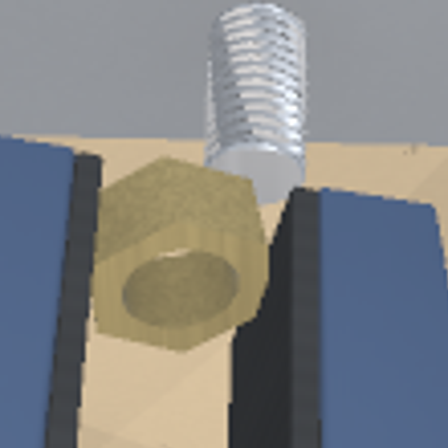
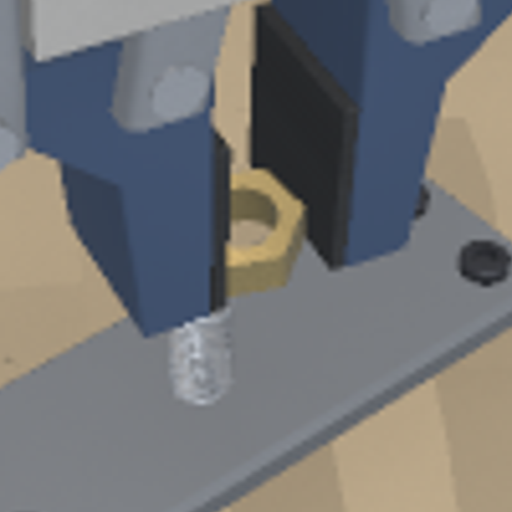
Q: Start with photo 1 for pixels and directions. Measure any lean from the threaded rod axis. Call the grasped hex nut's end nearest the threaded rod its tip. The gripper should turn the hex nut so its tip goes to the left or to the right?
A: So the tip goes to the right.
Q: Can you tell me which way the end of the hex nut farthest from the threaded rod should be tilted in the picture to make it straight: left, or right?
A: Left
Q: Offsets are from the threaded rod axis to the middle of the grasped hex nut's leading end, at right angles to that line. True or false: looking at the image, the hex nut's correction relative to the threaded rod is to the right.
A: True
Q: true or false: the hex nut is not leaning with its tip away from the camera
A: false
